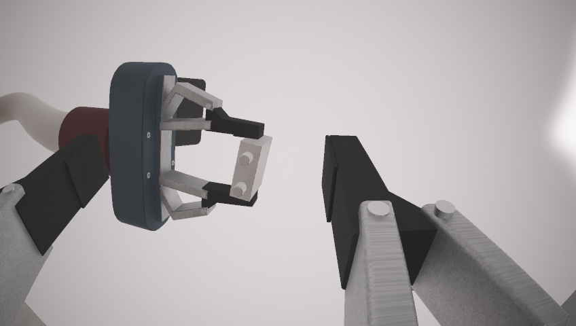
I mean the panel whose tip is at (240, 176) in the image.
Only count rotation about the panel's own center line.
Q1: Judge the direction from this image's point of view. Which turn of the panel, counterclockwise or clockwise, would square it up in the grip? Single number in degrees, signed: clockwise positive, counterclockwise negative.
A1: -7.3
